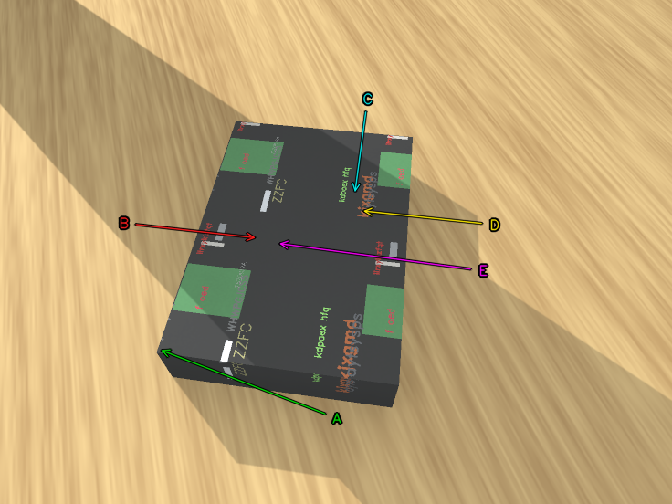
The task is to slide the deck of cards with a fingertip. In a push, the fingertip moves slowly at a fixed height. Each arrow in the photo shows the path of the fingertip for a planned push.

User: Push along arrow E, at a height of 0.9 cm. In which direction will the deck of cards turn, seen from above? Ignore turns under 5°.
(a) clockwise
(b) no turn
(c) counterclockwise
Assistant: b

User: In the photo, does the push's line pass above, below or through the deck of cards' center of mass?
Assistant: Through it

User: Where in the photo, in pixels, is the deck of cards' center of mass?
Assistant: [303, 245]

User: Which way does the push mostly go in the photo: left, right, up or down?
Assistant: left

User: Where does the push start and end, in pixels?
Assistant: From [470, 269] to [280, 243]
